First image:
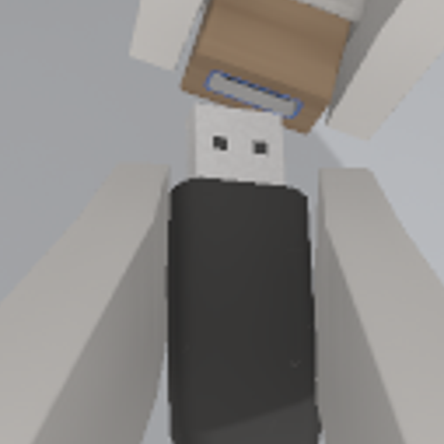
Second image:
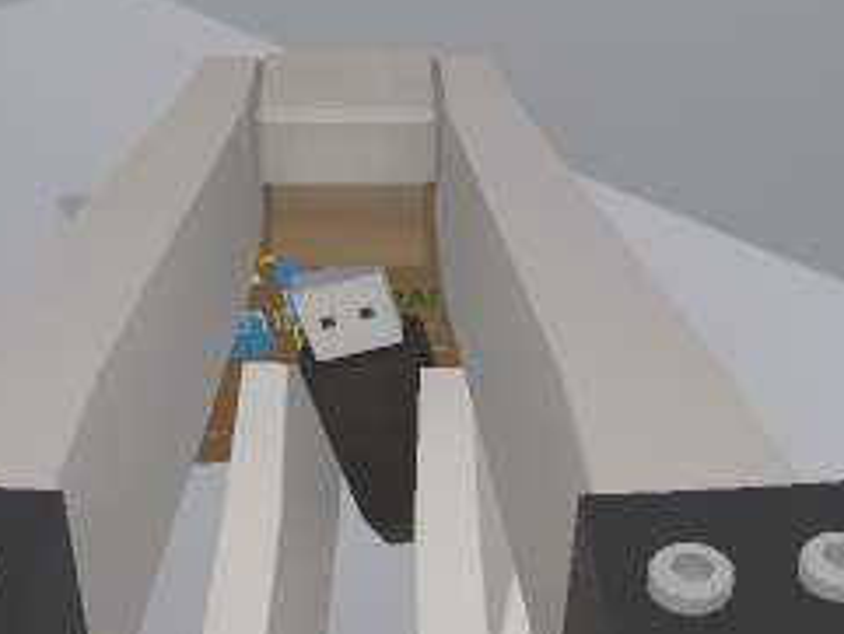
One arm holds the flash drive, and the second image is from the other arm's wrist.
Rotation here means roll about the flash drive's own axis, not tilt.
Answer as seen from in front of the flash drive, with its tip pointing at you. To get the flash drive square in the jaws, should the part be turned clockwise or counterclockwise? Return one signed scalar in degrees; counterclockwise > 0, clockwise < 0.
-18

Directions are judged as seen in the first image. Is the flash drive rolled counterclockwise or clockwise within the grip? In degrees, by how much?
clockwise, 18°
